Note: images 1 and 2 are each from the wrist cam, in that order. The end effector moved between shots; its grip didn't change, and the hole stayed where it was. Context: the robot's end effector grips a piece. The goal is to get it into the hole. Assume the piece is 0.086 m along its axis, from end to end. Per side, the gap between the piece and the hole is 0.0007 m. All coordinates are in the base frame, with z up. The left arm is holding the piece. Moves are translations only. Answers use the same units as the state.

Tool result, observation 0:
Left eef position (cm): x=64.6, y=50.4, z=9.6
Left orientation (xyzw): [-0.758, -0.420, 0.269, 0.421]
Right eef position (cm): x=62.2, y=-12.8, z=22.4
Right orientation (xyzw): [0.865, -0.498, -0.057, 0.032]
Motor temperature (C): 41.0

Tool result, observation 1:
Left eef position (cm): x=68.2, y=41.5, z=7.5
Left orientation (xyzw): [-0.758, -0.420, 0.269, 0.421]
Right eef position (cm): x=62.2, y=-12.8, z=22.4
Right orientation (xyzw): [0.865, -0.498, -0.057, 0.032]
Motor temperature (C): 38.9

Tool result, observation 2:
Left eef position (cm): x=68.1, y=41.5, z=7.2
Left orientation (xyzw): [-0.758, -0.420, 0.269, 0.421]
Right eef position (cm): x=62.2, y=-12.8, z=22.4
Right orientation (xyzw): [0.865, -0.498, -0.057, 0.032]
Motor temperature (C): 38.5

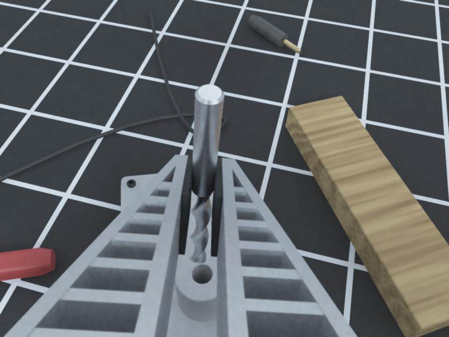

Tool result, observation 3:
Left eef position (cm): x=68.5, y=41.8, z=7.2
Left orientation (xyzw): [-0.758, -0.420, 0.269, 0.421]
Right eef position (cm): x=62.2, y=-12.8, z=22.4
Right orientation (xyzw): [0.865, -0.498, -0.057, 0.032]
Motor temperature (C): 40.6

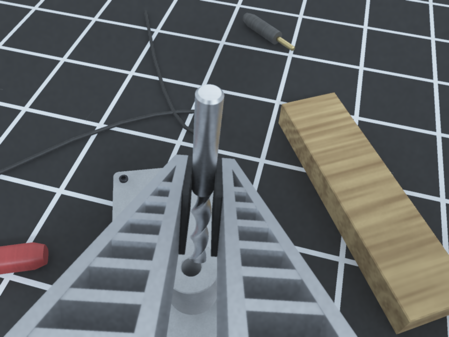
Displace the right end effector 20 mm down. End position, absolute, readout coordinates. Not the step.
x=62.2, y=-12.8, z=20.4

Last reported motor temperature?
40.6 C
